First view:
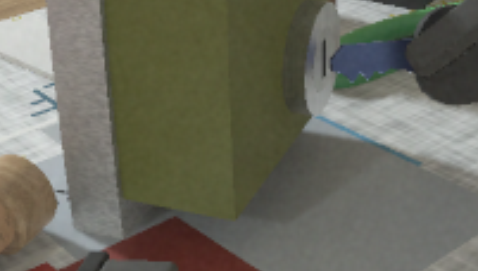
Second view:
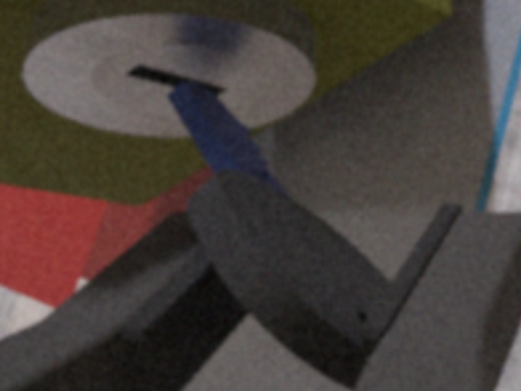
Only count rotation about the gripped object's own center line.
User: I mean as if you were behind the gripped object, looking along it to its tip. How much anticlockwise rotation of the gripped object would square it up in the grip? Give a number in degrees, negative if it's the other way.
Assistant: -24
